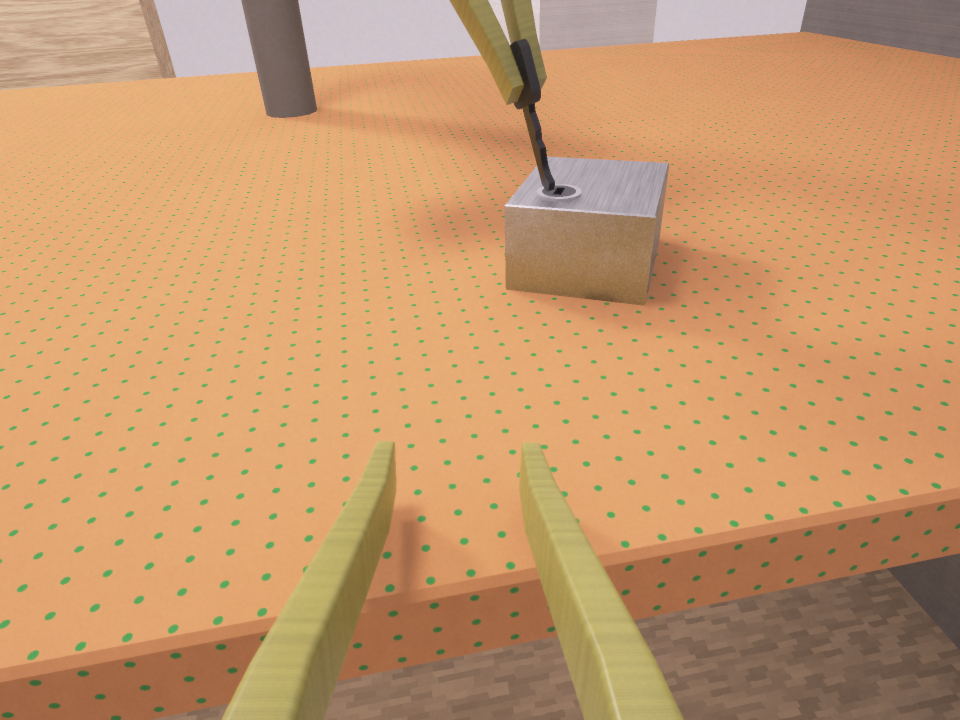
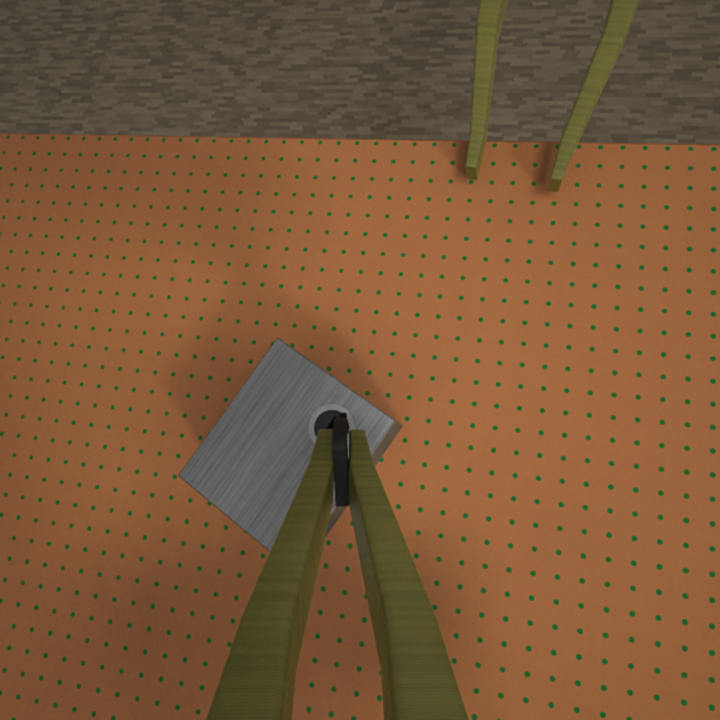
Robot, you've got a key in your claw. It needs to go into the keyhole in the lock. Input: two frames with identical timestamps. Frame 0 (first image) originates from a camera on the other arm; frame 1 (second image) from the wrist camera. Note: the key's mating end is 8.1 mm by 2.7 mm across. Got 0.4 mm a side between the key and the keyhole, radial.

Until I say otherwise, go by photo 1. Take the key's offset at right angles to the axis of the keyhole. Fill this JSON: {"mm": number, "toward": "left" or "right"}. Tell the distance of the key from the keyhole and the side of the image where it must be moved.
{"mm": 3.6, "toward": "right"}
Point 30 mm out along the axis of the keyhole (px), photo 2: (313, 423)
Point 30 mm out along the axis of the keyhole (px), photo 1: (561, 115)
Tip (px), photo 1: (550, 190)

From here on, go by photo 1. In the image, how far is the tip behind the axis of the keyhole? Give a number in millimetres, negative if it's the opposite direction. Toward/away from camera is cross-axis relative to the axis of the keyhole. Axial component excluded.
-4.5

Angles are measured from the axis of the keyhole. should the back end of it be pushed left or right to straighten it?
right

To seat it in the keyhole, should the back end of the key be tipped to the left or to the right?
right
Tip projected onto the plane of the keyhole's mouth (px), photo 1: (550, 194)
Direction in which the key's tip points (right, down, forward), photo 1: [0.29, 0.91, 0.29]
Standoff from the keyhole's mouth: 1.8 mm
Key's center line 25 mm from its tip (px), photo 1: (534, 128)
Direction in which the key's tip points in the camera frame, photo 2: [-0.02, -0.15, 0.99]
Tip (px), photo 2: (343, 420)

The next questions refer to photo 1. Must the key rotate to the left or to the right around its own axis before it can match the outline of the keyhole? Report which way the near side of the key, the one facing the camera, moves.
Left
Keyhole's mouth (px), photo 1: (559, 191)
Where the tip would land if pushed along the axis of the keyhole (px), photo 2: (344, 420)

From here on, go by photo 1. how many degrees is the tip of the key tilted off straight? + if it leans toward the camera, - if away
+14°

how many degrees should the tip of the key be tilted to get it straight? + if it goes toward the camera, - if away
-14°
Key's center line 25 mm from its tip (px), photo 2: (342, 440)
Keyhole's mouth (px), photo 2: (331, 427)

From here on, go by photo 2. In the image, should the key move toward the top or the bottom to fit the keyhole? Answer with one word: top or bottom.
bottom
